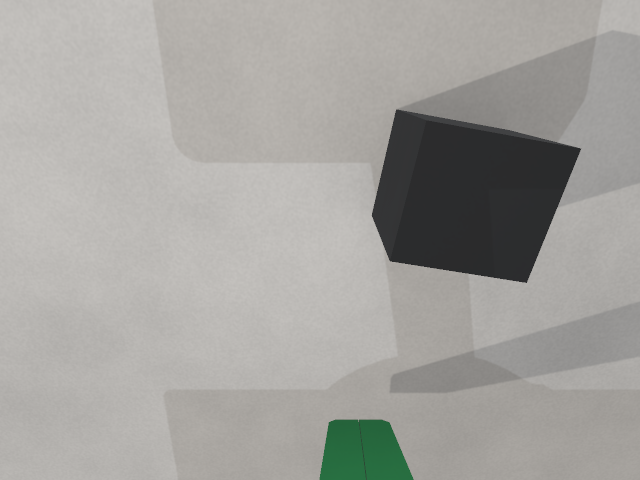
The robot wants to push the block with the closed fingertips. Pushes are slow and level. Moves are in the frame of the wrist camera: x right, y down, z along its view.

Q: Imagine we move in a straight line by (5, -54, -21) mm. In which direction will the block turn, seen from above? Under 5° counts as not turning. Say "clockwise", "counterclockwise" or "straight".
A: clockwise
